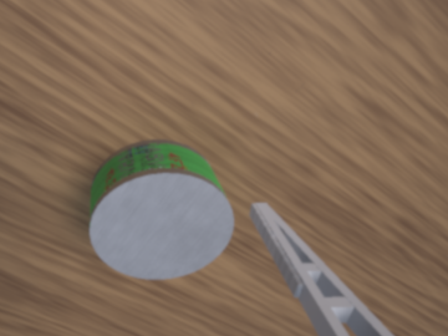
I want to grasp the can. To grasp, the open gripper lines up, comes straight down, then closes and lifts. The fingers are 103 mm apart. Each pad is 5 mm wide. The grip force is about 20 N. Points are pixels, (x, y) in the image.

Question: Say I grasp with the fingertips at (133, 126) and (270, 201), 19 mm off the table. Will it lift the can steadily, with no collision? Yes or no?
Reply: No
